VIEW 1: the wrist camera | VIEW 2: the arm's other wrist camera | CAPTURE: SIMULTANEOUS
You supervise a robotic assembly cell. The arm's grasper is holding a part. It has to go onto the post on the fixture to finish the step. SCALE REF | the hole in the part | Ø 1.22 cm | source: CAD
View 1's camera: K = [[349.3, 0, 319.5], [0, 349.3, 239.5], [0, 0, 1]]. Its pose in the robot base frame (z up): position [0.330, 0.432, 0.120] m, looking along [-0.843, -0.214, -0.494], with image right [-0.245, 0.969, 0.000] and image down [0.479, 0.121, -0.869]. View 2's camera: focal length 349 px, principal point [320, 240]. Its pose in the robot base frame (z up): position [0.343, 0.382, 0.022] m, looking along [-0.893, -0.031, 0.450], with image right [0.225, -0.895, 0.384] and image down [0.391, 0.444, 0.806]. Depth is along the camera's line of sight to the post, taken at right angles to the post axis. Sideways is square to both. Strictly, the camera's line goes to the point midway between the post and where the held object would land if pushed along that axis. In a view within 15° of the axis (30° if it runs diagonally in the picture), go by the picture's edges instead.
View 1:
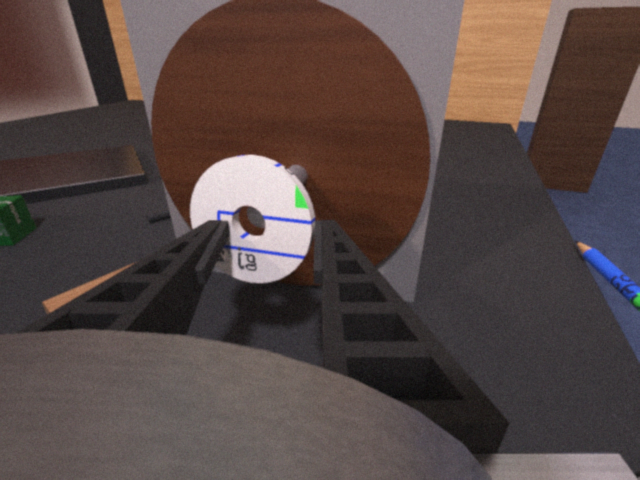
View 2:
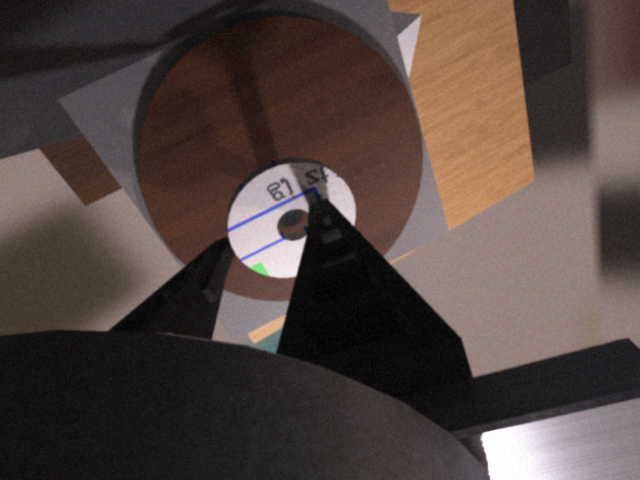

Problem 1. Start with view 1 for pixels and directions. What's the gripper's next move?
Swing the part's tail end 7° right and 7° away from the camera, pivoting on its leading end. Then guide it straight on.
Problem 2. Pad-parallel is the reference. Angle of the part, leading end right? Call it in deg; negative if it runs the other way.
+14
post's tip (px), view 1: [259, 215]
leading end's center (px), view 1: [254, 219]
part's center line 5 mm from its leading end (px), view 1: [248, 223]
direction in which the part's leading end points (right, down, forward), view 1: [0.25, -0.32, 0.92]
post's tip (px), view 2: [288, 214]
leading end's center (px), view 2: [291, 218]
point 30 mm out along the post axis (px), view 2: [304, 249]
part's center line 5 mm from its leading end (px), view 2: [295, 225]
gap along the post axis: 0.0039 m
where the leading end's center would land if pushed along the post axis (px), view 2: [289, 214]
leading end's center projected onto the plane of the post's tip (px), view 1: [259, 214]
